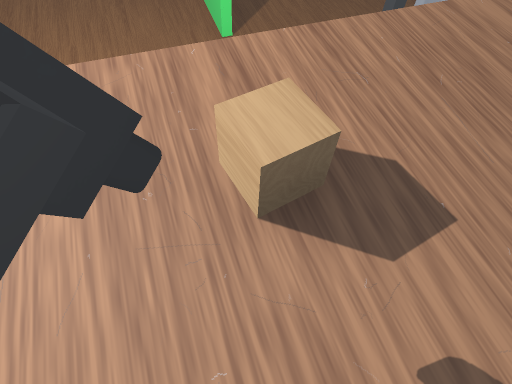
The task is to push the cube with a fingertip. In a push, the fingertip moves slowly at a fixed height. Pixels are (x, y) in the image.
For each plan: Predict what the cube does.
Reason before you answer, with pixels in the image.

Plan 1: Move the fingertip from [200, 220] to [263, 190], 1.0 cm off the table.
Center of mass: [273, 148]
Looking along the push, its line passes 1.5 cm right of the center of mass.
Pushing on the right turns it counterclockwise.
Answer: It slides, and turns counterclockwise by about 20° (seen from above).
